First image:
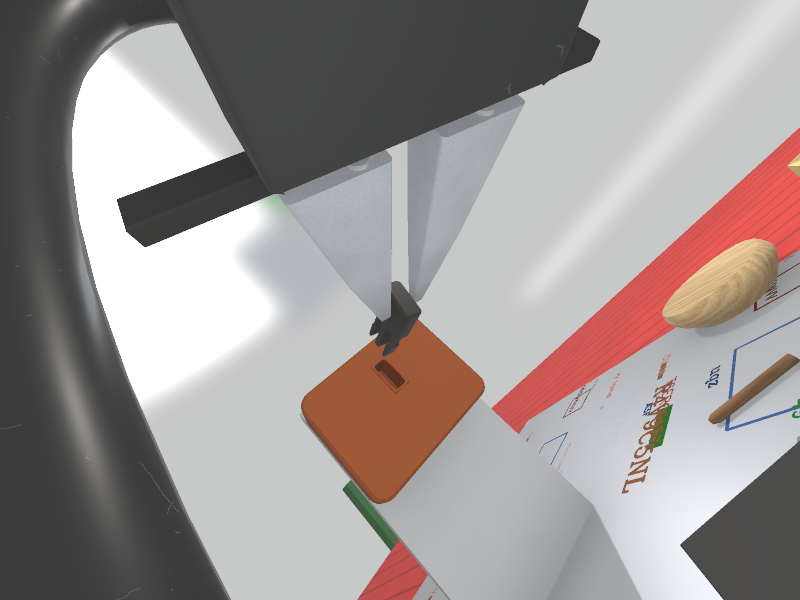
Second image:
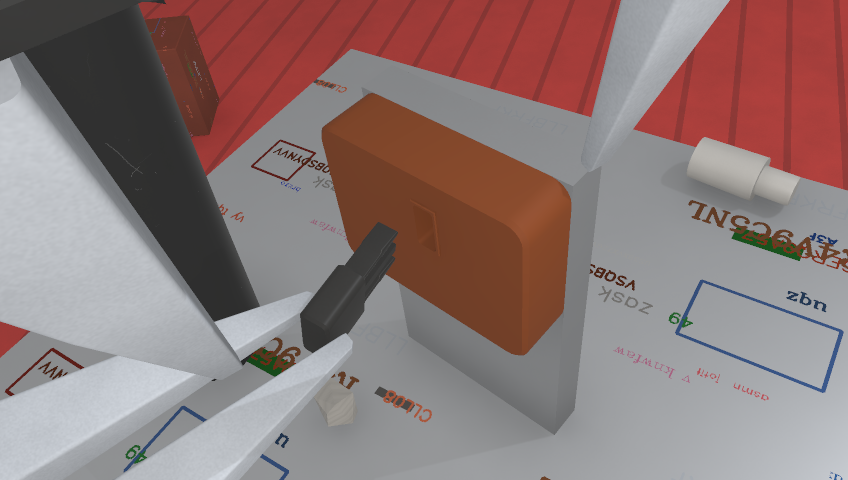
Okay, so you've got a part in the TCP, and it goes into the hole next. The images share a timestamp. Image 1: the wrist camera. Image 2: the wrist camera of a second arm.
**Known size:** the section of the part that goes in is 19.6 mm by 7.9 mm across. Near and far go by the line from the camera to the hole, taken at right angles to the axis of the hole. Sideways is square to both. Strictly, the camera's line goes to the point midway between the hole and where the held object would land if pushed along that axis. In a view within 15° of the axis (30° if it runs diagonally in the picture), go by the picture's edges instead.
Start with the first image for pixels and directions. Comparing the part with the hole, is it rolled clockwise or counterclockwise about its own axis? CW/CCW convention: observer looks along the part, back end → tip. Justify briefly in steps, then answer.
Across its tip, its midline runs from (374, 331) to (388, 354)
Matched to the hole, that would run from (371, 332) to (391, 352)
So it's rolled about 13° clockwise
So: Clockwise
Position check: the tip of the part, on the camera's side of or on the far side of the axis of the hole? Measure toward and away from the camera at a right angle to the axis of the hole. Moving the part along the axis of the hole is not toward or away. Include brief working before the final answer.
The first image: tip at (381, 342), hole at (389, 373)
The second image: tip at (386, 241), hole at (424, 229)
Let g be the gap along the axis, d the offset away from the first image's camera, and s the offset to the right in the first image
s ≈ -10.2 mm
In the first image it looks 16.1 mm out along the axis: 0.36 g + 0.93 d + 0.06 s = 16.1
In the second image it looks 12.6 mm out along the axis: 0.88 g - 0.44 d + 0.18 s = 12.6
Solving: g = 21.3 mm, d = 9.7 mm
So: Far side
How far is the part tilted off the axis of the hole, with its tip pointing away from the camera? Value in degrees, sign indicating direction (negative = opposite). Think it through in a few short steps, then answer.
If it were straight, the part would be seen about 26° from end-on
It's seen about 35° from end-on
Its back end leans 35 - 26 = 9° away from the camera, so its tip points towards the camera
So: -9
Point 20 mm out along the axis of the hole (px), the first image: (393, 362)
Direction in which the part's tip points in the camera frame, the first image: [-0.30, 0.62, 0.73]
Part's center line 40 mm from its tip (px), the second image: (321, 328)
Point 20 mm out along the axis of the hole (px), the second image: (388, 261)
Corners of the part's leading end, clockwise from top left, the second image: (377, 221), (397, 231), (395, 260), (376, 250)
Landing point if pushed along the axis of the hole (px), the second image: (426, 206)
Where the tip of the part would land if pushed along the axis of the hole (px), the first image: (378, 356)
